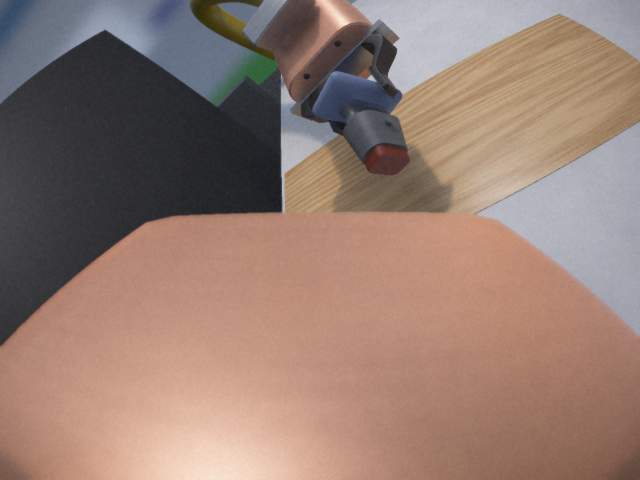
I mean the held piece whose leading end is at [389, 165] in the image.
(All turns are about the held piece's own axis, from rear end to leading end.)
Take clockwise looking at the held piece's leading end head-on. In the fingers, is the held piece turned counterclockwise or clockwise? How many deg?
Counterclockwise, 18°

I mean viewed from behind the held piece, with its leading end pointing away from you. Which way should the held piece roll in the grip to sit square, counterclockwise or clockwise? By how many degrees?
Counterclockwise, 18°

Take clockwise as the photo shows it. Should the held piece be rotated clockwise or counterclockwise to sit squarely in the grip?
Clockwise

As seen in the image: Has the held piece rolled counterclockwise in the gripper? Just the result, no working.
Yes
